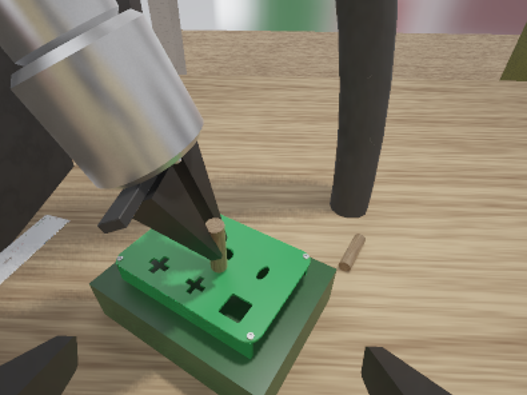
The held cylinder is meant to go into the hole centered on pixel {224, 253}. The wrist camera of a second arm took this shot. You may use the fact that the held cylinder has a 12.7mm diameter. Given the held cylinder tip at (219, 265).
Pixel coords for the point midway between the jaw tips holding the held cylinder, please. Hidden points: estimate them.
(220, 249)
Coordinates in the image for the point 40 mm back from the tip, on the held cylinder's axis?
(215, 232)
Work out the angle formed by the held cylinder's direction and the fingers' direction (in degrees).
27.0°
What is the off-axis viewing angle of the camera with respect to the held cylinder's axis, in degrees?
33.6°
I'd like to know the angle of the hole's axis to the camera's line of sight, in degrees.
42.3°
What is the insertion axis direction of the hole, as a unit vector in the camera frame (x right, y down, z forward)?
[-0.01, 0.75, 0.66]
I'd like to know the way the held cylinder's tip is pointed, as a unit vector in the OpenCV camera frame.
[-0.02, 0.67, 0.74]
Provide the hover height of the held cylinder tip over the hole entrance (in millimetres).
3.2 mm
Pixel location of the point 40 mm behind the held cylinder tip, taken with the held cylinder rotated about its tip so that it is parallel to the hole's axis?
(215, 226)
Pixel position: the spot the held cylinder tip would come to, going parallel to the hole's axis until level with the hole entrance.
(219, 268)
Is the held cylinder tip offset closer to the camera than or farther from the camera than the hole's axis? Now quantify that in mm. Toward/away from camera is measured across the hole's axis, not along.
Closer, 14.1 mm
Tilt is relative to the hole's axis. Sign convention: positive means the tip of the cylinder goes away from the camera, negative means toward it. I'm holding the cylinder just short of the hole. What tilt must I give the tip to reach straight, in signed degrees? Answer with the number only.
-6.9
